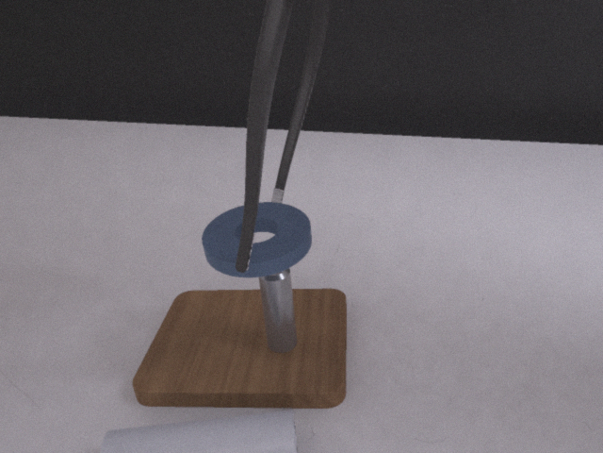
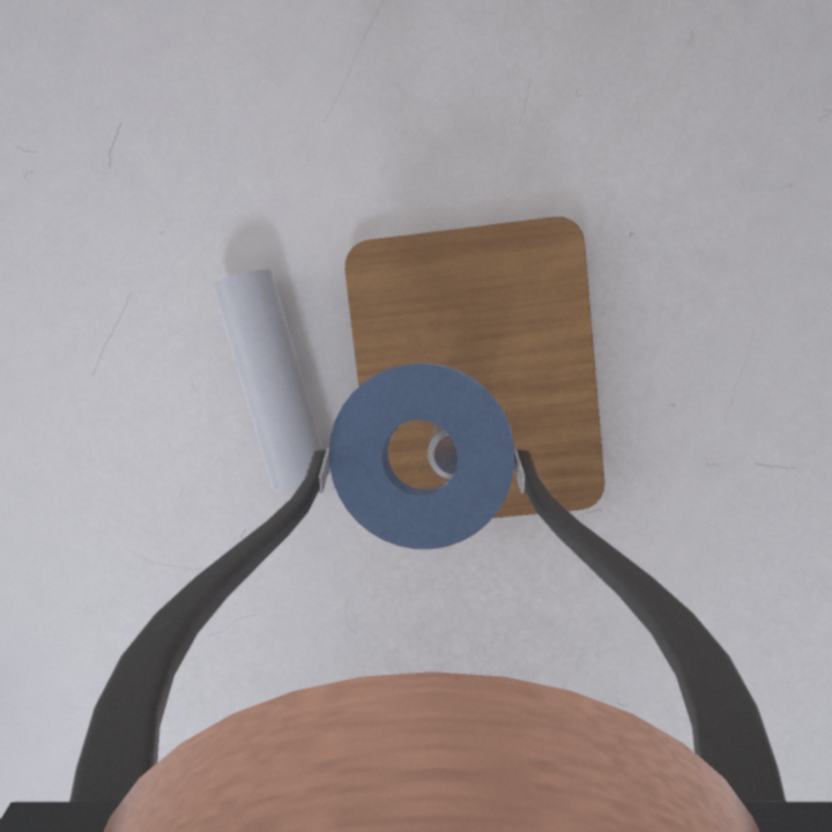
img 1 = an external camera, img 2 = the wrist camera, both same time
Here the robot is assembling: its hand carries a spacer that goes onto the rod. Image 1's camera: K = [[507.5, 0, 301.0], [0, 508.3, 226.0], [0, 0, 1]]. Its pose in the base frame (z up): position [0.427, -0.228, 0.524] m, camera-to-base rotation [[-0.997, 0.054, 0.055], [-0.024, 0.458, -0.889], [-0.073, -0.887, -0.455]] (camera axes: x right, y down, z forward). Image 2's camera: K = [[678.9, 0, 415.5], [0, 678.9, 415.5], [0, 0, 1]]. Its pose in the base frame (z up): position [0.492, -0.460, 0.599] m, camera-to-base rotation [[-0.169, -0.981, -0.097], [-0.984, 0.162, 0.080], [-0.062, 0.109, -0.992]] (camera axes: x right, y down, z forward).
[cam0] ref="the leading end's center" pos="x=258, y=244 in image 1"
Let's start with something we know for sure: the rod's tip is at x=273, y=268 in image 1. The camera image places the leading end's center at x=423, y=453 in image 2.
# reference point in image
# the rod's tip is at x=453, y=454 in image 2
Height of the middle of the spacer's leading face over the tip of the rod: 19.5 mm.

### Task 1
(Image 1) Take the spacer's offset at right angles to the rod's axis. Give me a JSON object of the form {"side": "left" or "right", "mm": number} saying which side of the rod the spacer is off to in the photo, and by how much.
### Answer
{"side": "left", "mm": 6.1}
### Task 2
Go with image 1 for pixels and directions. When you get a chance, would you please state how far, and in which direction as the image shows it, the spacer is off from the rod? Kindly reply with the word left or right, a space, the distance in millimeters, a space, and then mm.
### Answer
left 6.1 mm
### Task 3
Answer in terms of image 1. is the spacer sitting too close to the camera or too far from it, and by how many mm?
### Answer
too close to the camera, 7.1 mm
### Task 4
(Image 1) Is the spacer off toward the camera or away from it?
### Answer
toward
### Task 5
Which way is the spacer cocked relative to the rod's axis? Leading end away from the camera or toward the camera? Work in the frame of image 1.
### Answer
away
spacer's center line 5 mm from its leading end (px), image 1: x=257, y=235
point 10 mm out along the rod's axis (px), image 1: x=271, y=252
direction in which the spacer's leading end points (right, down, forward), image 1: [0.09, 0.83, 0.54]
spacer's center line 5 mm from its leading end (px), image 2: x=421, y=456
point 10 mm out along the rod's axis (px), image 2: x=453, y=460
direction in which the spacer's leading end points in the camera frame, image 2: [0.17, -0.11, 0.98]
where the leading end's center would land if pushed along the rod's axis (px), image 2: x=427, y=443
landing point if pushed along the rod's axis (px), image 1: x=262, y=277
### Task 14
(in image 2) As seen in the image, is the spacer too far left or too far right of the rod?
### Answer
Too far left
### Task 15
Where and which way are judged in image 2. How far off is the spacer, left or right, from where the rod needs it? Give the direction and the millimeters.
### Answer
8.6 mm left
